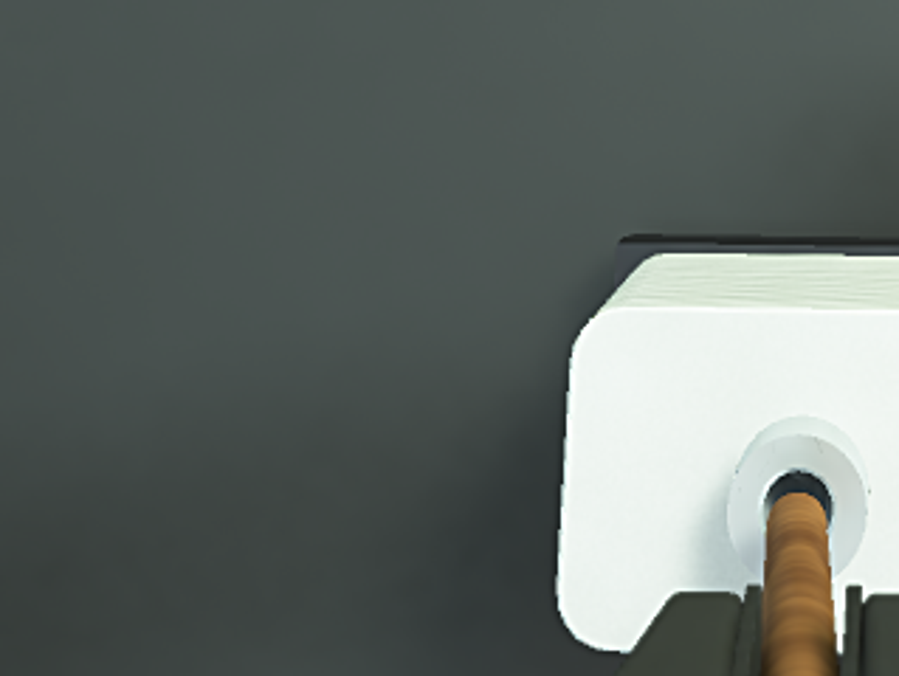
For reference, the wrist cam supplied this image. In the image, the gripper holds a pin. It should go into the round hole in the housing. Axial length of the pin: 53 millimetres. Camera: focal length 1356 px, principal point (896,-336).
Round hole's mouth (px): (797,511)
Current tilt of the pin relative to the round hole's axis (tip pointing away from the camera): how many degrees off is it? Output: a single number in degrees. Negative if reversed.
5
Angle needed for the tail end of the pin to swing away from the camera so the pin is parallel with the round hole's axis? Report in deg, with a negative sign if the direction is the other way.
5
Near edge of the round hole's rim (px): (804,473)
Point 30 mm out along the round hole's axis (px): (775,630)
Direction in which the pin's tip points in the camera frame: [-0.08, 0.29, 0.96]
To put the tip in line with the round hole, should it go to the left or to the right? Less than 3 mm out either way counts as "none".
none
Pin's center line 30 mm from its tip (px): (798,624)
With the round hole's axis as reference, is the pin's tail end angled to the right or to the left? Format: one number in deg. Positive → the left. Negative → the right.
-4
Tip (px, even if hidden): (796,524)
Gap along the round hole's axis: 4.1 mm
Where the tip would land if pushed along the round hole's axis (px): (798,510)
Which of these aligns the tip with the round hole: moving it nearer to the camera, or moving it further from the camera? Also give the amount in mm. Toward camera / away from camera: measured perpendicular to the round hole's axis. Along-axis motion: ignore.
Further, 0.1 mm
